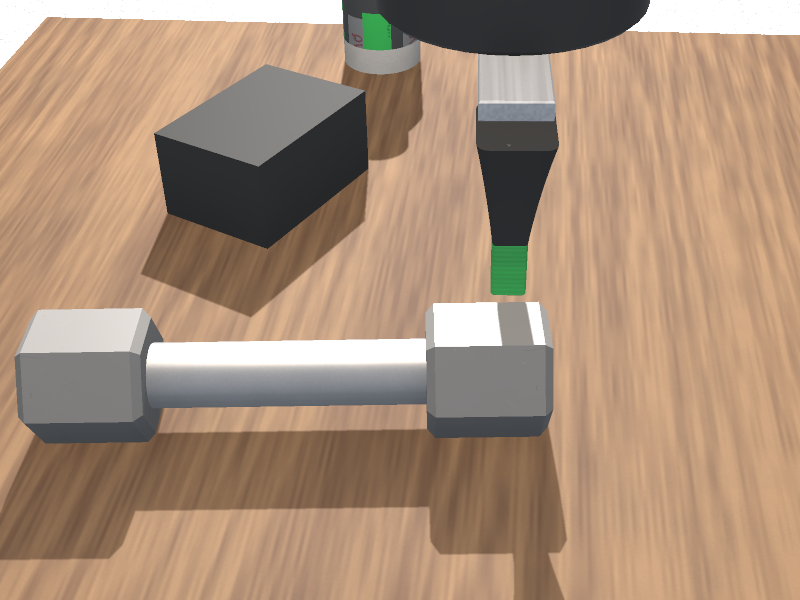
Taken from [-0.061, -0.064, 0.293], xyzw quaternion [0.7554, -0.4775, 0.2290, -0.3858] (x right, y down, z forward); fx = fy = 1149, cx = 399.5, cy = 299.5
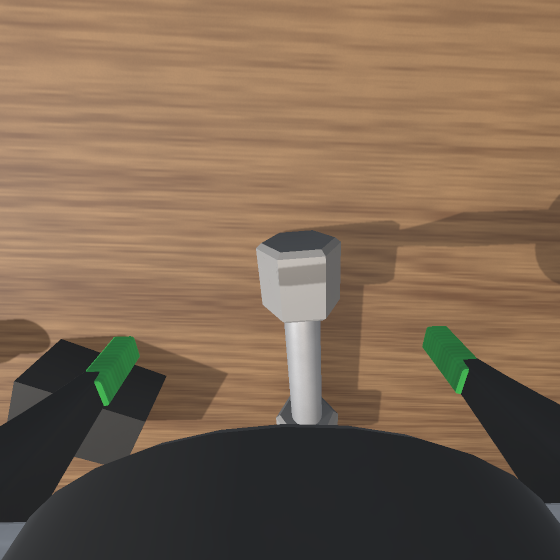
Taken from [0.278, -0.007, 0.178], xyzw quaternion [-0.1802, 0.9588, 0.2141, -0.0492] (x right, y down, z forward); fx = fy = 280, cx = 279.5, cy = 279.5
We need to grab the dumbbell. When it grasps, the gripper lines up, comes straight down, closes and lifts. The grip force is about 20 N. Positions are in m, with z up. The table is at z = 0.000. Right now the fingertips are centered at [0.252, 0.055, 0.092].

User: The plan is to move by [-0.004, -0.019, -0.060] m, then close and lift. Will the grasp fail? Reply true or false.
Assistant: true

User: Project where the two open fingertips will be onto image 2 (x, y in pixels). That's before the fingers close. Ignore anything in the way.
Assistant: [198, 252] and [396, 246]

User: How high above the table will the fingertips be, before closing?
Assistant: 0.032 m

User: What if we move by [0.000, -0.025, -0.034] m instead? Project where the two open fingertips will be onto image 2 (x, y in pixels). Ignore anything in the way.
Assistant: [179, 256] and [419, 249]

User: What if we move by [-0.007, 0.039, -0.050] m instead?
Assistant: [174, 344] and [356, 338]

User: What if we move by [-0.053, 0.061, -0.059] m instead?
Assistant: [239, 379] and [397, 374]

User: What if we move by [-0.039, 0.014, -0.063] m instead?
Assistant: [241, 315] and [414, 309]
